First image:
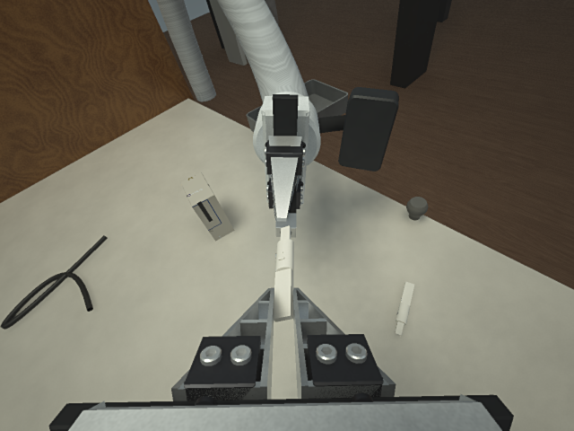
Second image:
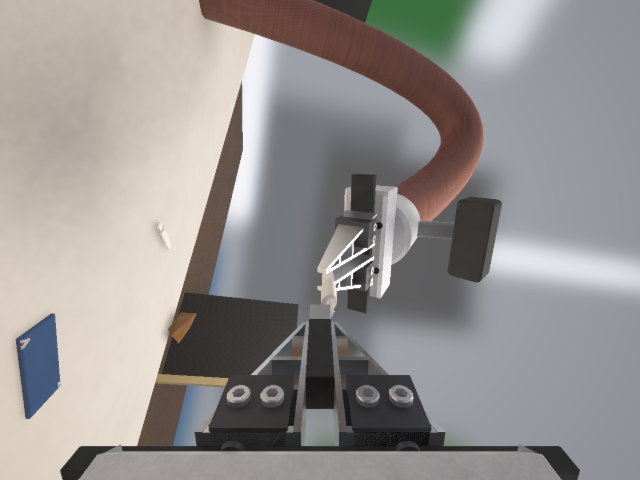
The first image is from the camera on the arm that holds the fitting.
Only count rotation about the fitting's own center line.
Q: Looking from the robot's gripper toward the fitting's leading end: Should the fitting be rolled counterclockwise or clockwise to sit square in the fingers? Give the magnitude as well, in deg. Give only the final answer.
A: Clockwise, 26 degrees
